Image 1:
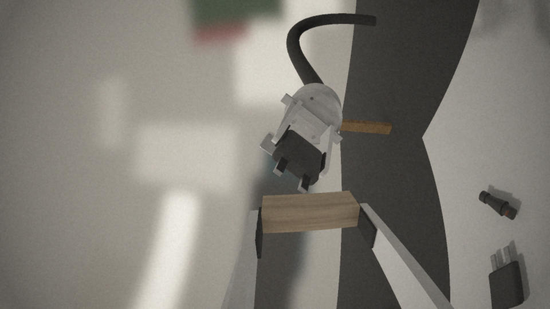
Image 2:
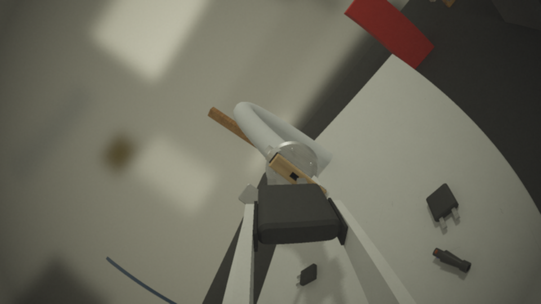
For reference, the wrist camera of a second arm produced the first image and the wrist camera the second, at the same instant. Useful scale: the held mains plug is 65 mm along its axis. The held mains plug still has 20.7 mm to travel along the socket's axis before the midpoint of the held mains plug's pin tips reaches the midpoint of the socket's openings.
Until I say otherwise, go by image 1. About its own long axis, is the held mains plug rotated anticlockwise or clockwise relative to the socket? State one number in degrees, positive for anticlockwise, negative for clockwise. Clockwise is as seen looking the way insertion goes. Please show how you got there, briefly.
Across its leading end, its midline runs from (274, 170) to (305, 193)
Matched to the socket, that would run from (270, 180) to (310, 183)
So it's rolled about 38° anticlockwise
Answer: 38
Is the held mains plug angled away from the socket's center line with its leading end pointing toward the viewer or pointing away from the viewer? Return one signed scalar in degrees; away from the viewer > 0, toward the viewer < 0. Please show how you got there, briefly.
Leading end at (290, 182)
50 mm back along its center line: (301, 151)
If it were straight, that would be at (286, 160)
The difference has a component of 5.4 px toward the viewer
At about 1.05 px/mm, that's 5.4 / 1.05 = 5.1 mm
Its back end leans asin(5.1 / 50) = 6° that way, so its leading end points away from the viewer
Answer: 6
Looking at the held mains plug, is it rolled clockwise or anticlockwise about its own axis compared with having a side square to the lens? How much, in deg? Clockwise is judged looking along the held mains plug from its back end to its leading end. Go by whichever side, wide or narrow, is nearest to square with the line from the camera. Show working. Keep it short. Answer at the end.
Across its leading end, its midline runs from (274, 170) to (305, 193)
Square to the camera, that would run from (271, 175) to (309, 188)
So it's rolled about 20° anticlockwise
Answer: 20° anticlockwise
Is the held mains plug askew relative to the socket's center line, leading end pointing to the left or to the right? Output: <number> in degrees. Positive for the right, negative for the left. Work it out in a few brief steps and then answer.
Leading end at (290, 182)
50 mm back along its center line: (301, 151)
If it were straight, that would be at (286, 160)
The difference has a component of 16.5 px to the right
At about 1.1 px/mm, that's 16.5 / 1.1 = 15.0 mm
Its back end leans asin(15.0 / 50) = 17° that way, so its leading end points to the left
Answer: -17
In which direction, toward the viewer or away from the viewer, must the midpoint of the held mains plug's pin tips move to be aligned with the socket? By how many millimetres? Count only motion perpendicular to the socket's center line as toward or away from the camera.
8.9 mm away
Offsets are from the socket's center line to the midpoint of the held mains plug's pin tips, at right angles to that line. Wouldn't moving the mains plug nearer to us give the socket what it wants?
No
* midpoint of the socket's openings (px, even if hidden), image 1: (317, 201)
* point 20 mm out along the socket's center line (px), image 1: (312, 187)
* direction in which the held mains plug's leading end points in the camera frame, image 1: [-0.25, 0.44, -0.86]
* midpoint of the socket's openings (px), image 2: (304, 184)
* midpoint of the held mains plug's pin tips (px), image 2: (286, 180)
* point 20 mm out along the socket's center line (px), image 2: (306, 187)
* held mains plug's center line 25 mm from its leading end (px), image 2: (290, 196)
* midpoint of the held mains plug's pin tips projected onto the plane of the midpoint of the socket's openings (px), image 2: (286, 177)
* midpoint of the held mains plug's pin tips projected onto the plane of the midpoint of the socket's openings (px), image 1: (292, 195)
